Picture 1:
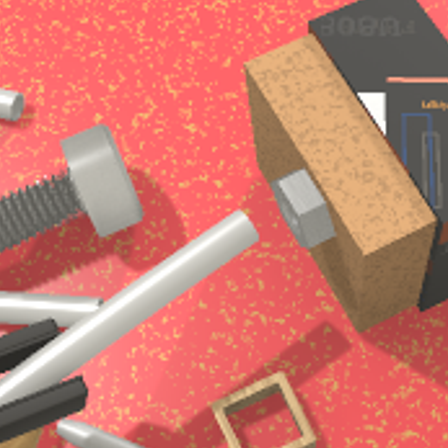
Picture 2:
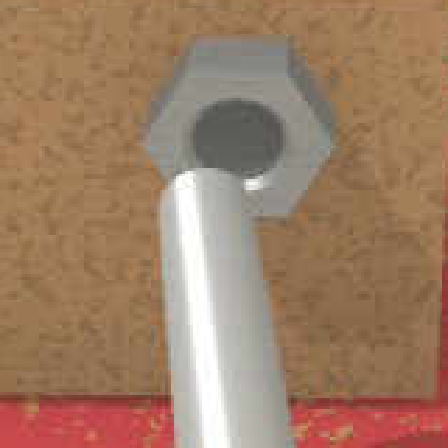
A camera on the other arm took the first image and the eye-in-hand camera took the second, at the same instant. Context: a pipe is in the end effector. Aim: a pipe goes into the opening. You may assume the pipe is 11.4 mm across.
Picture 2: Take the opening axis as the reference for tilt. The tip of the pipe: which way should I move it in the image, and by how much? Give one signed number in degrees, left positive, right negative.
-9°

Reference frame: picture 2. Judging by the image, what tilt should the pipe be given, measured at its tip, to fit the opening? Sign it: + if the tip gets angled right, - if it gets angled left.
9°

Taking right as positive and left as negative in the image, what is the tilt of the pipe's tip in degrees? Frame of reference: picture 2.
-9°

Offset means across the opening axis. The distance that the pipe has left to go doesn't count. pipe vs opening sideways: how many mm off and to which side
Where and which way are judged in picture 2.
3 mm, left

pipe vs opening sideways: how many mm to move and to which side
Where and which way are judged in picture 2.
3 mm, right

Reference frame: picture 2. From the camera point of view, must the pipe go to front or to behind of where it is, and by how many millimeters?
To front, 1 mm
